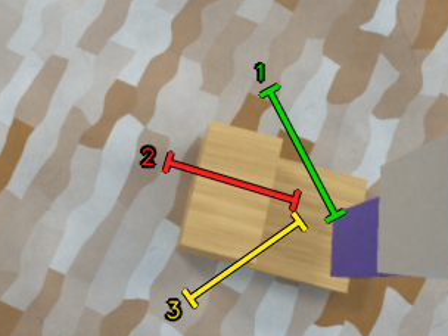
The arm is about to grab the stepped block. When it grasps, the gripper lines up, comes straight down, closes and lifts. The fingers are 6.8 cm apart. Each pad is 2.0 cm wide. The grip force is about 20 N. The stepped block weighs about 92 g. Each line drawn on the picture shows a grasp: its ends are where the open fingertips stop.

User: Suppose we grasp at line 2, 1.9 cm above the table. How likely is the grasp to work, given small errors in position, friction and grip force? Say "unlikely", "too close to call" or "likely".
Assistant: likely
